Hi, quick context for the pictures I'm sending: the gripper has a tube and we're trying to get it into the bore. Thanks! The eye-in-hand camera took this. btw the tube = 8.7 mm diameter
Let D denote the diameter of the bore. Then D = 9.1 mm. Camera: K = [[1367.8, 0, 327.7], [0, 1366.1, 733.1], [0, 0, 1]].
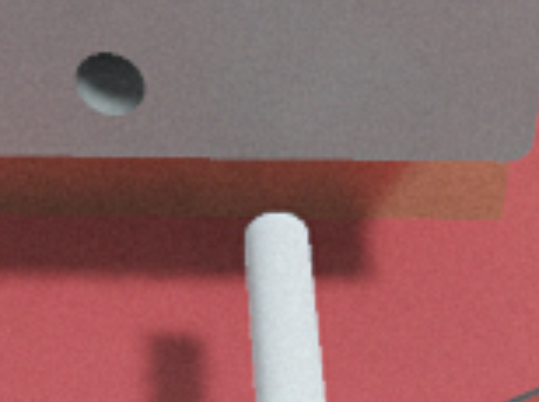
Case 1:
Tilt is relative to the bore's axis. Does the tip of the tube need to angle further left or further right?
Further right
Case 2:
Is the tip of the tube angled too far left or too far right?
Too far left
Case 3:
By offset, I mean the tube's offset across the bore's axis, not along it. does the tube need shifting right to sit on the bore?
no
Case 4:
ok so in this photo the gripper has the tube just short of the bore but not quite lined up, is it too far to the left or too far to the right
too far to the right
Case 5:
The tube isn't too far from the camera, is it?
Yes, it is.
